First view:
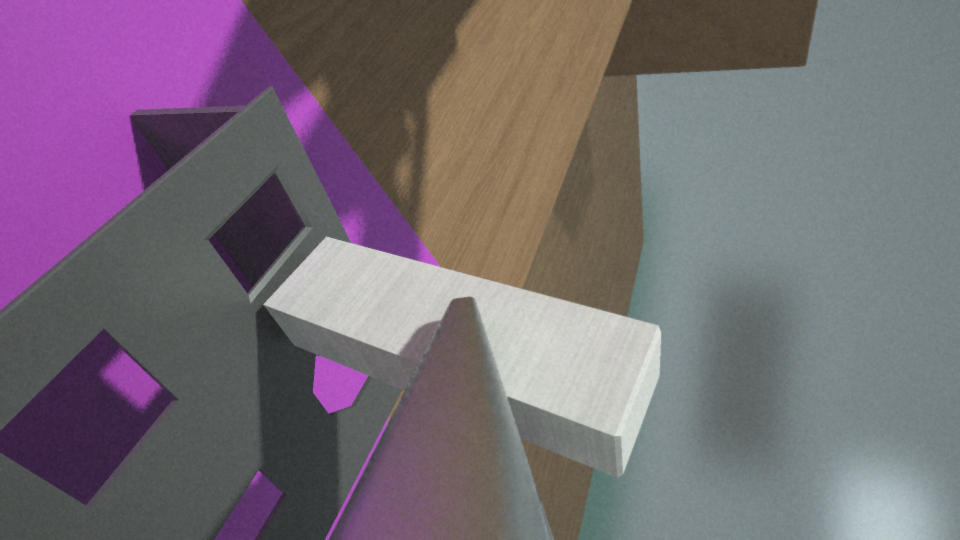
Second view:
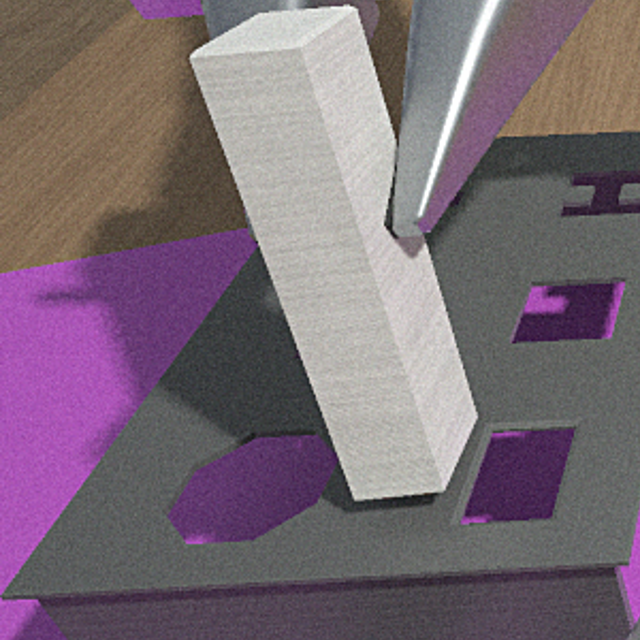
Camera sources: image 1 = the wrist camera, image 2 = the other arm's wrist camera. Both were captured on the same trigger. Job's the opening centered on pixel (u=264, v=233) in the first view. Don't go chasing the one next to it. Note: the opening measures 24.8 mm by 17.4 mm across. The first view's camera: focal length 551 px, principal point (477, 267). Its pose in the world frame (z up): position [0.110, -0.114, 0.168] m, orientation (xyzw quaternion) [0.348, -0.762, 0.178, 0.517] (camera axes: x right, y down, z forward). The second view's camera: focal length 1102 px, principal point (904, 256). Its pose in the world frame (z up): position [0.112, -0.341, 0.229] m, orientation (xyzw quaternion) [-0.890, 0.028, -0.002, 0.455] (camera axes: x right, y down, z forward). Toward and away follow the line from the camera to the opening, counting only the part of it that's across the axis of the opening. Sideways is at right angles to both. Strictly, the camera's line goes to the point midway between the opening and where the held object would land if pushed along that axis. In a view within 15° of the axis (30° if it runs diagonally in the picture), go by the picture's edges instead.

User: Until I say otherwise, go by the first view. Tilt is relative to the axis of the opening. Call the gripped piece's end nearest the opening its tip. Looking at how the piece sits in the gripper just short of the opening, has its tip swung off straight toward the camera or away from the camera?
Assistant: Its tip has swung 4° away from the camera.
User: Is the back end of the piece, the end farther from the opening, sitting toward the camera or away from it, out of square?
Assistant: Toward the camera
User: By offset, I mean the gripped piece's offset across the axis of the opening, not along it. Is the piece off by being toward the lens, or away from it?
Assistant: Away from the lens, 13 mm.
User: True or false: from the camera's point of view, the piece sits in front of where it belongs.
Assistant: False
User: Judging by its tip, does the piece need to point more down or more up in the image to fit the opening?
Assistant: down
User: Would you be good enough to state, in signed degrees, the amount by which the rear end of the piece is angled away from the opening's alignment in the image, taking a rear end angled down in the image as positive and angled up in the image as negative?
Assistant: +8°
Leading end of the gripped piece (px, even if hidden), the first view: (308, 289)
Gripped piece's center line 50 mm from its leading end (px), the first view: (473, 345)
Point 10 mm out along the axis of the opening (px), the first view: (297, 235)
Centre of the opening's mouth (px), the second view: (519, 469)
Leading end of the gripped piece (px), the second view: (420, 460)
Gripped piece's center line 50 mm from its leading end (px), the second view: (344, 231)
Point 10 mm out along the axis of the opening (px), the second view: (507, 433)
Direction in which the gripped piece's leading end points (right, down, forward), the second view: [0.07, 0.89, 0.46]
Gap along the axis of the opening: 3 mm
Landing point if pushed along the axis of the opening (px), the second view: (425, 472)
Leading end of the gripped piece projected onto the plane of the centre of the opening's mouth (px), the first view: (297, 288)
